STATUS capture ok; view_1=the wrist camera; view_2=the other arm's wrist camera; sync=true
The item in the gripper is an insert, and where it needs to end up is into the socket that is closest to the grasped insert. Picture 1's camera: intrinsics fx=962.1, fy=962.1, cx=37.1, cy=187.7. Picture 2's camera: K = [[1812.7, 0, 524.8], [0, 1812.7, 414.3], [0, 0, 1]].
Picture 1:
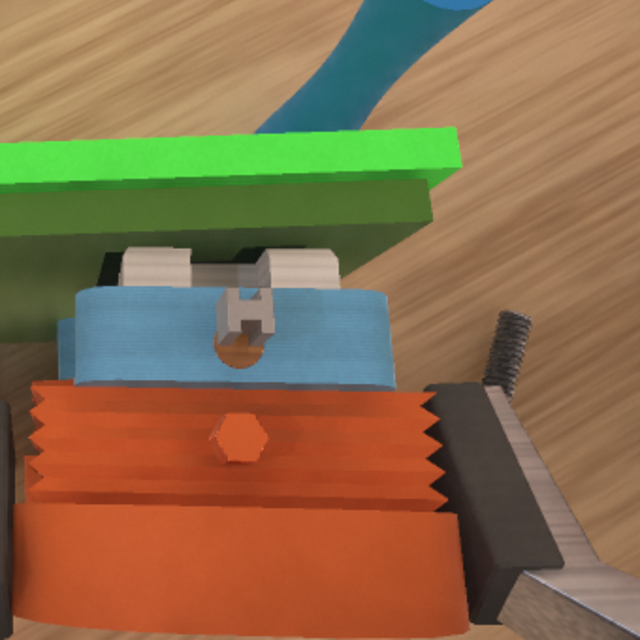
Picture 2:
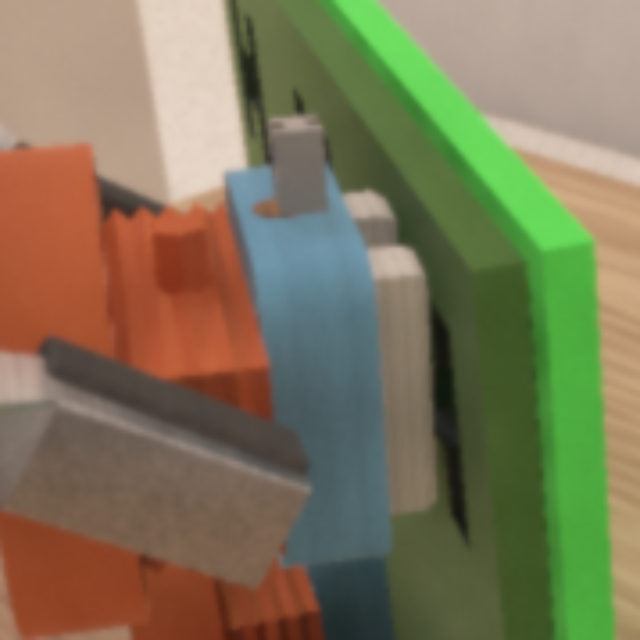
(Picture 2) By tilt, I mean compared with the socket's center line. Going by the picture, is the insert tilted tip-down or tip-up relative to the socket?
tip-down
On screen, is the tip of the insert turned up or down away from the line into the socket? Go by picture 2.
down
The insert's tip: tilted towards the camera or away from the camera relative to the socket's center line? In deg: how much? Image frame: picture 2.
1.5° towards
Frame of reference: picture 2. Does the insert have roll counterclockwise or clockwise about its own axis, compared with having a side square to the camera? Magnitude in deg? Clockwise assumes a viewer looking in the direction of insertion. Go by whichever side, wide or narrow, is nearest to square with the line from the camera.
23.6° clockwise
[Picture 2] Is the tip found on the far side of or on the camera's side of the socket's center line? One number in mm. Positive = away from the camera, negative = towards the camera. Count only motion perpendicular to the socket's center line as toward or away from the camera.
-5
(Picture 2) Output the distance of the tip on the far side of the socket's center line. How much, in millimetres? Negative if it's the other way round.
-5
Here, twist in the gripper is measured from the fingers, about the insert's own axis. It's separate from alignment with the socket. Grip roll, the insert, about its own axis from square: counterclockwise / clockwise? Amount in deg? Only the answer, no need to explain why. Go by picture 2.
0.1° clockwise
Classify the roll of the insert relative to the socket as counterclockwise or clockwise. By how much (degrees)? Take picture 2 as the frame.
1.5° counterclockwise
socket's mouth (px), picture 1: [192, 268]
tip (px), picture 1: [215, 272]
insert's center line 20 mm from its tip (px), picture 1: [220, 409]
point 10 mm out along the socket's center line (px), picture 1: [197, 331]
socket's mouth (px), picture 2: [429, 391]
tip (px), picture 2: [409, 344]
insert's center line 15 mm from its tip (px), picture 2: [282, 359]
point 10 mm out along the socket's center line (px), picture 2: [349, 406]
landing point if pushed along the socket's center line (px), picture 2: [428, 341]
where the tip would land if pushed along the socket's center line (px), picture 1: [213, 258]
